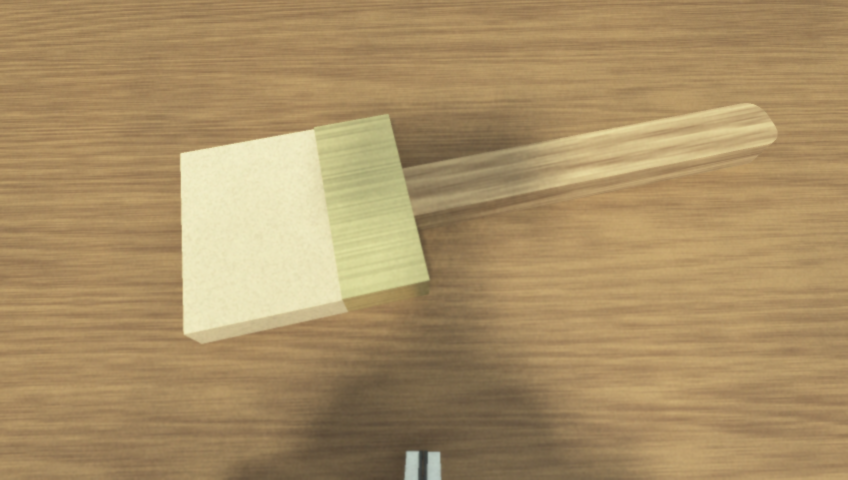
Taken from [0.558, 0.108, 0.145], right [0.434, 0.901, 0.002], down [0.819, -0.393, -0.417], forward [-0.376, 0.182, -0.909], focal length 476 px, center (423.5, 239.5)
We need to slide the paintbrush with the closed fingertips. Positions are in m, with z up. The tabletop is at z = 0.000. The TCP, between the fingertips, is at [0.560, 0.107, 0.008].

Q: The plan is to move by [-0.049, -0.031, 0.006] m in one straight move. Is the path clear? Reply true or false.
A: true

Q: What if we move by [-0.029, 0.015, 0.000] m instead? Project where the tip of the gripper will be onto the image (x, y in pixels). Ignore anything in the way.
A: [427, 340]

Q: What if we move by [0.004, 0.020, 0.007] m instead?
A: [501, 443]
